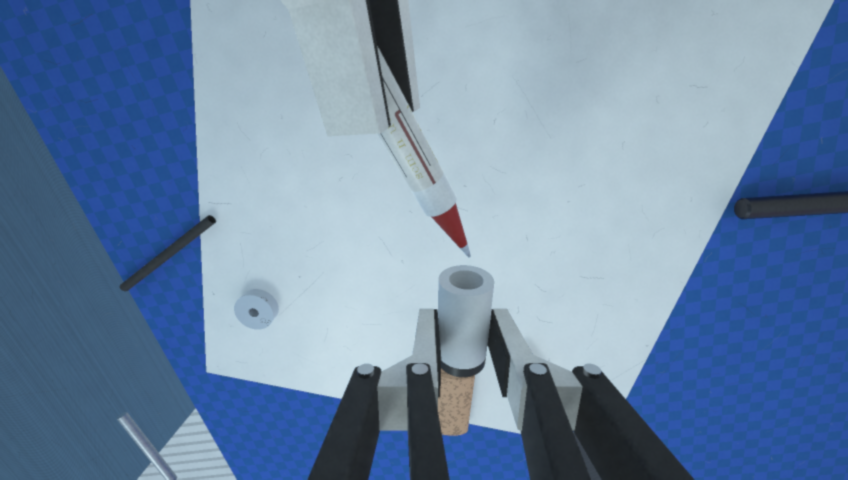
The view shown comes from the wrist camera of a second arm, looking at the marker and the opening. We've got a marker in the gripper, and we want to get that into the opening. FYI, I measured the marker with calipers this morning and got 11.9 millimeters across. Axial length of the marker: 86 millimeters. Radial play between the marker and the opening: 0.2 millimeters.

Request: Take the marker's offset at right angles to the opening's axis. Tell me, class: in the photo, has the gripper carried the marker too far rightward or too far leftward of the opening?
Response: It has carried it too far rightward.

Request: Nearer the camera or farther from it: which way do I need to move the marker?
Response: Nearer the camera.

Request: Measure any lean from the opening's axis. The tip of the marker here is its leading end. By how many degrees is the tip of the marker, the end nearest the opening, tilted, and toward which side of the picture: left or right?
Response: 26° to the right

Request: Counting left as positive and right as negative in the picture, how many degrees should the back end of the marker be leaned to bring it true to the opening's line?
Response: -26°

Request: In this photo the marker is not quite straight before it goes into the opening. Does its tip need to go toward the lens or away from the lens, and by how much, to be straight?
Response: Toward the lens, 11°

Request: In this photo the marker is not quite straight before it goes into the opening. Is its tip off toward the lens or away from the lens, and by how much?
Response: Away from the lens, 11°

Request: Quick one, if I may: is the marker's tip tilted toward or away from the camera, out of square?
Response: Away
